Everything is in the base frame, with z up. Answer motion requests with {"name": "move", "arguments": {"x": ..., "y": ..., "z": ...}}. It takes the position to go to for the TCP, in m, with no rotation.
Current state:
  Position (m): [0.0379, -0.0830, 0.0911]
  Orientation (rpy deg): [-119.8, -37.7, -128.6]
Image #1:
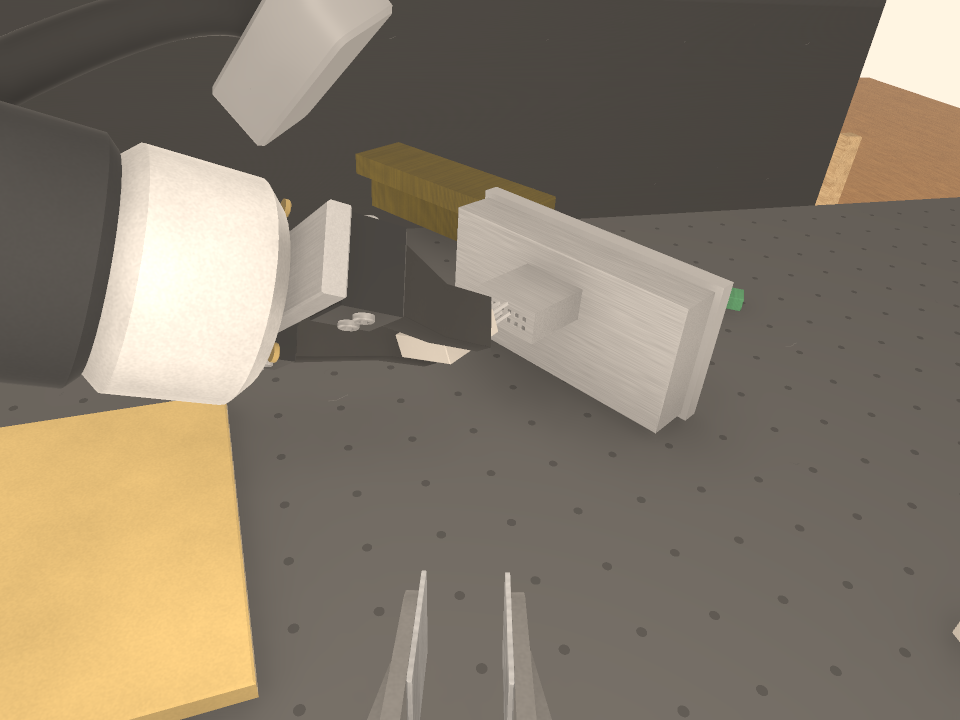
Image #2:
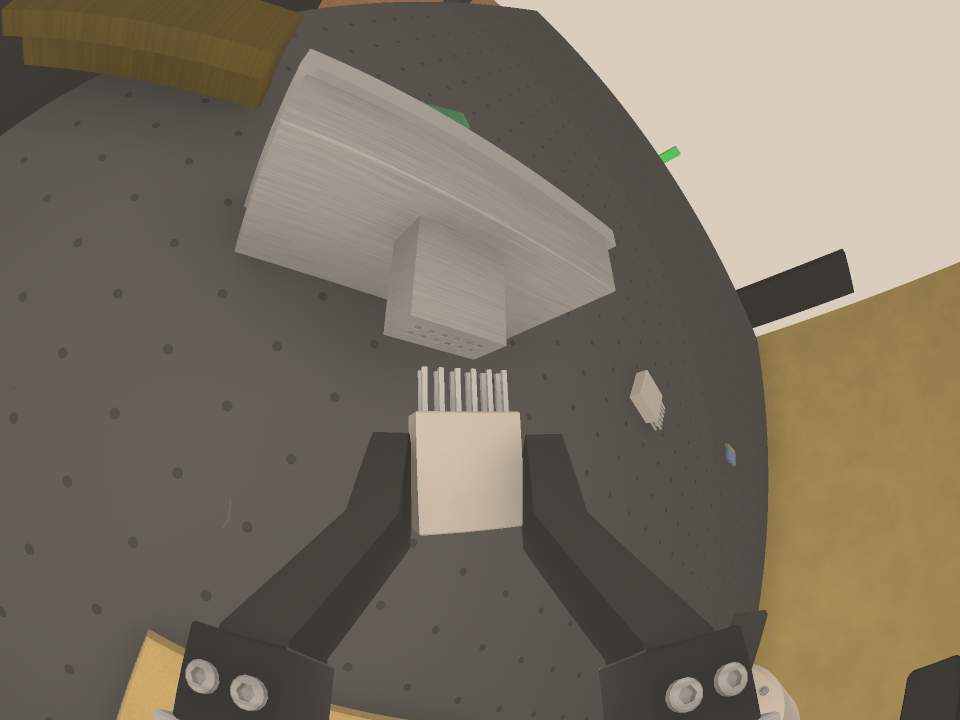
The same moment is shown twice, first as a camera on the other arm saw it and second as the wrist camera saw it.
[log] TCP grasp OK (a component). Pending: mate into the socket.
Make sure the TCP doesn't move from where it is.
{"name": "move", "arguments": {"x": 0.0379, "y": -0.0830, "z": 0.0911}}
